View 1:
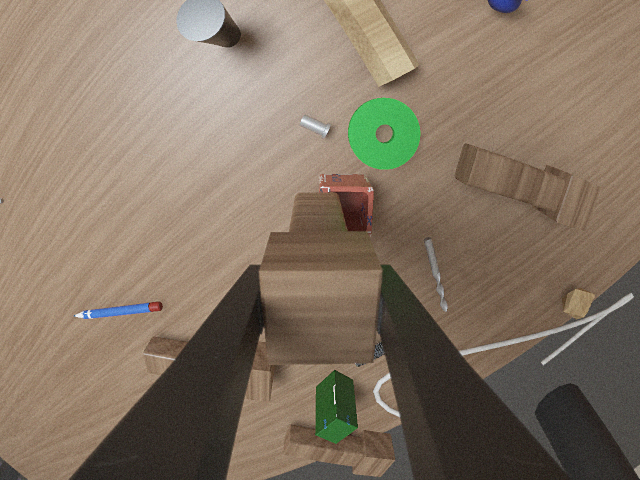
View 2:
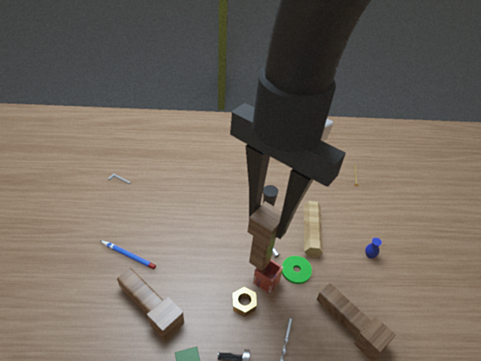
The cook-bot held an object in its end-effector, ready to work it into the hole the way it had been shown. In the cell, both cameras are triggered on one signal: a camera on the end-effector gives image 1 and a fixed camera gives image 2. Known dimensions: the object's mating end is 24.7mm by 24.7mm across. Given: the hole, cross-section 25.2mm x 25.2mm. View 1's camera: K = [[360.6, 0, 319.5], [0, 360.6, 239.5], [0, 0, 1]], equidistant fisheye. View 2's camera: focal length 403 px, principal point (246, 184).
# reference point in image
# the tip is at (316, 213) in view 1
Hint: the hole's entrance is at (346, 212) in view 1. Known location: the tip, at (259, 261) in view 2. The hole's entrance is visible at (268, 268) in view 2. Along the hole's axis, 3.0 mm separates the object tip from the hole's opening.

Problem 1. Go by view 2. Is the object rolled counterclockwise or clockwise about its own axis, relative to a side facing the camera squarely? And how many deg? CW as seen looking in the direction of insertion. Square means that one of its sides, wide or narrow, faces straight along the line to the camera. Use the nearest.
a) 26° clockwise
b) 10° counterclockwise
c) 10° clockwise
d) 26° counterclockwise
a
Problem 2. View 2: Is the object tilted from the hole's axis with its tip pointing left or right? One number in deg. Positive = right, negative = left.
-1
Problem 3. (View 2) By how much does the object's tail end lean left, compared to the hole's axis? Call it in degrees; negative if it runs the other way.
-1
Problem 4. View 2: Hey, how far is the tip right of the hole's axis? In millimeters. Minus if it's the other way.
-14.8
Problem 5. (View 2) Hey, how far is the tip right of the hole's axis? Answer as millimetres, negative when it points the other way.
-14.8
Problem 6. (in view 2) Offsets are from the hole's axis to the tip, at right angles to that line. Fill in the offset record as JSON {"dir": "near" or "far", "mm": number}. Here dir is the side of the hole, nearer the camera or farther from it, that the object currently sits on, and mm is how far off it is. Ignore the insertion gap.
{"dir": "far", "mm": 8.1}
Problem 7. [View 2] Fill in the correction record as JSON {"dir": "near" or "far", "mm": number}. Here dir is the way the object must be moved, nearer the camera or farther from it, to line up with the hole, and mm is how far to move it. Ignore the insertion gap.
{"dir": "near", "mm": 8.1}
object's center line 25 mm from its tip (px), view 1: (317, 228)
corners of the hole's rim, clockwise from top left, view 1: (324, 191), (368, 191), (366, 233), (324, 233)
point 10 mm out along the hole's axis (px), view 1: (347, 218)
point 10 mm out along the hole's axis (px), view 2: (269, 265)
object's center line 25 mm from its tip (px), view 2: (261, 251)
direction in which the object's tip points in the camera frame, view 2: [-0.08, 0.67, 0.74]
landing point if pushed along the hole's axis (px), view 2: (259, 262)
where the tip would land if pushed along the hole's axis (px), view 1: (316, 211)
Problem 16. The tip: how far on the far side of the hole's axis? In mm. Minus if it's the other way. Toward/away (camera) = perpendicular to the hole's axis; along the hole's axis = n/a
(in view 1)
-2.6
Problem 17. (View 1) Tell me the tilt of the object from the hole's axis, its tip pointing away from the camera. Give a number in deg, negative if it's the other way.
0
